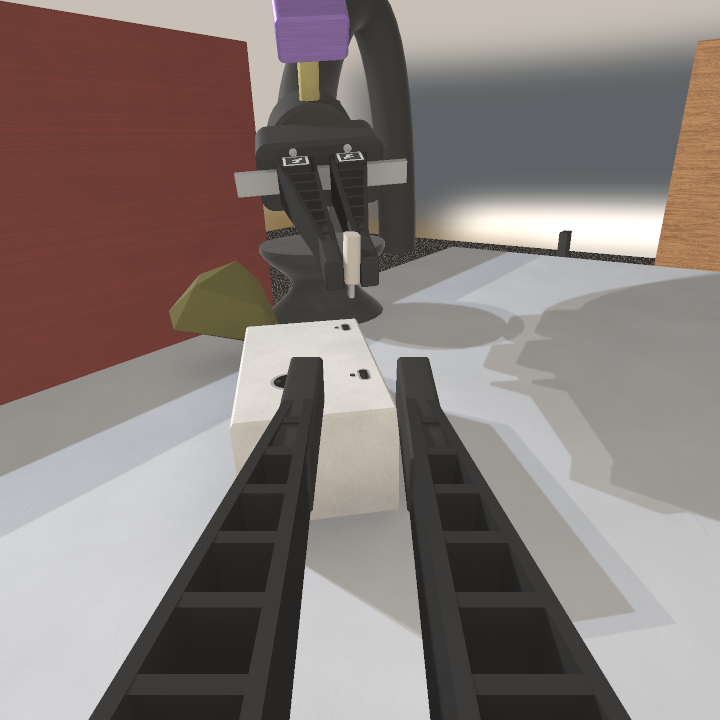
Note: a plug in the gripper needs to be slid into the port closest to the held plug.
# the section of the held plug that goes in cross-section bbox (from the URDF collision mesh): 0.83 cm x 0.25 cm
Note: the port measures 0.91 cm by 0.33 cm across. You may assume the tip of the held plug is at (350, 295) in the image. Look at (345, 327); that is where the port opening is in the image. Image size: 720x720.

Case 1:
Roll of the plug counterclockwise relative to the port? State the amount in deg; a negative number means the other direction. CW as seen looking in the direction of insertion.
0
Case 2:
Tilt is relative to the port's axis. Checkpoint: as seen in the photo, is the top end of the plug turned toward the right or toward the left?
right
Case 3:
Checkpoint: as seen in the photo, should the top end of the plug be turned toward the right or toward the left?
left
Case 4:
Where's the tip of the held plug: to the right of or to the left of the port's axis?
right
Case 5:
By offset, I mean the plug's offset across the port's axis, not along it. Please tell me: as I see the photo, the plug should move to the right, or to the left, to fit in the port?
To the left
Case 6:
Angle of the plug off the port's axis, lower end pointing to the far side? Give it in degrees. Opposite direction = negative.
+1
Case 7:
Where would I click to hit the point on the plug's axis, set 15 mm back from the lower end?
(351, 263)
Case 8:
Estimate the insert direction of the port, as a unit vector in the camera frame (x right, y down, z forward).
[0.03, 0.92, 0.39]
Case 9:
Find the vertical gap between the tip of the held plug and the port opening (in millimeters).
16.3
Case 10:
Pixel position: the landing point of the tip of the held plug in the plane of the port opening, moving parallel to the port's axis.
(352, 329)
